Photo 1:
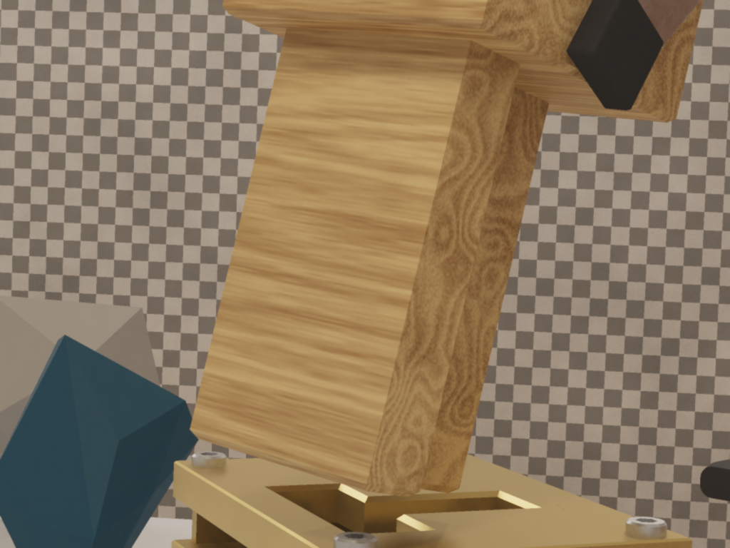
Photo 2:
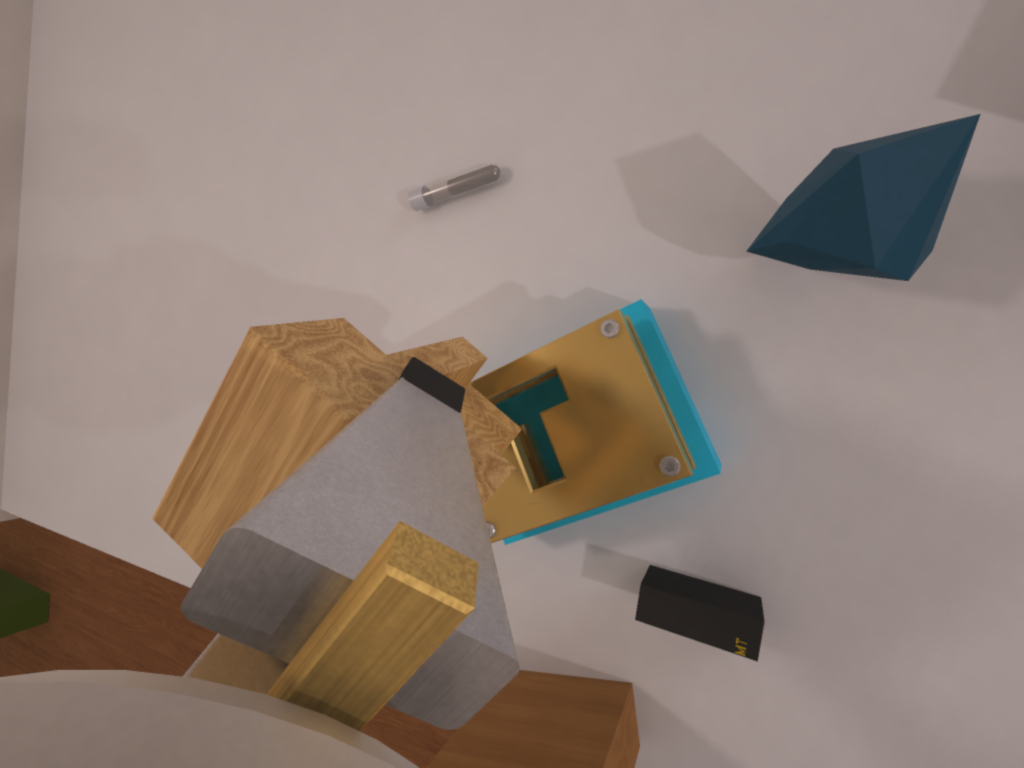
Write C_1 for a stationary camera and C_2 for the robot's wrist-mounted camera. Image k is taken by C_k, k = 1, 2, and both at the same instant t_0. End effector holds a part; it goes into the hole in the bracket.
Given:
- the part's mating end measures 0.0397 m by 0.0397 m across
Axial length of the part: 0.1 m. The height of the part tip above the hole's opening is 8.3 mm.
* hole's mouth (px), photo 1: [415, 503]
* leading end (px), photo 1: [353, 475]
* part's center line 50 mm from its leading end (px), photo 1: [422, 182]
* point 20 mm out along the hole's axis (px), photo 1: [419, 391]
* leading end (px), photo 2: [473, 407]
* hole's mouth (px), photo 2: [528, 435]
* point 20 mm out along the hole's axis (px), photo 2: [507, 440]
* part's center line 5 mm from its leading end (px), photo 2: [469, 410]
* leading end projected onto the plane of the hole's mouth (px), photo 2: [483, 407]
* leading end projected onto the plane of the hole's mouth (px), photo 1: [351, 524]
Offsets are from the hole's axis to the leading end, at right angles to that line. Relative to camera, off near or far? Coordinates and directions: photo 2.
Far
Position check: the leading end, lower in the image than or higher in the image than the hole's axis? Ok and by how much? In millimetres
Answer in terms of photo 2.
higher, 13.8 mm
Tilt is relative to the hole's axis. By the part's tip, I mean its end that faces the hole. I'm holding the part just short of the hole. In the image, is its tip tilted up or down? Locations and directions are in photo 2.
Up
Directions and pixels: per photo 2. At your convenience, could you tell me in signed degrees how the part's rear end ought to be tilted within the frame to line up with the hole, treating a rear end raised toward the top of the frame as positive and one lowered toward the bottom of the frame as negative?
+12°
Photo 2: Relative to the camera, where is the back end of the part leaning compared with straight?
Toward the camera
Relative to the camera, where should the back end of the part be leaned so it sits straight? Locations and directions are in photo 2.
Away from the camera
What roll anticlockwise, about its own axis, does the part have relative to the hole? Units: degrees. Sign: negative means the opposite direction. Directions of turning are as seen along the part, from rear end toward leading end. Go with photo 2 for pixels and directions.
25
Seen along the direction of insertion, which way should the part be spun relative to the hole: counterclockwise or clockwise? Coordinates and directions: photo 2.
It should be spun clockwise.
